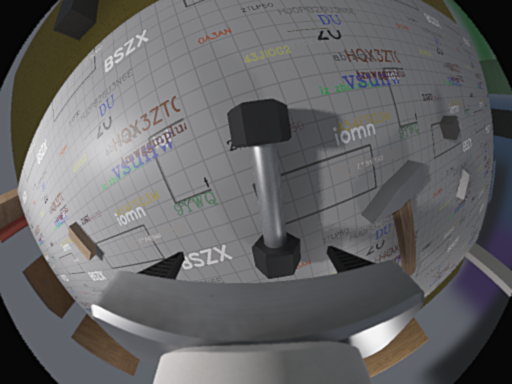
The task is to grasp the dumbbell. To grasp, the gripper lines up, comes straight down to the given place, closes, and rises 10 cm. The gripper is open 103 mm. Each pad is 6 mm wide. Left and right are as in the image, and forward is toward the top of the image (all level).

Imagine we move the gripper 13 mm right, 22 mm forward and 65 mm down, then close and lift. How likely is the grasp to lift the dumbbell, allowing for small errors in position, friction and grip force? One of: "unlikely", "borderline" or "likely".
likely

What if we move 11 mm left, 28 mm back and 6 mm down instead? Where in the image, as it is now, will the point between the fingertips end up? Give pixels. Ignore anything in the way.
[241, 277]

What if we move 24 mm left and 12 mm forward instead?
[219, 241]

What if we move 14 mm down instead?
[255, 244]

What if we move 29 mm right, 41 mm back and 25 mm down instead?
[286, 272]
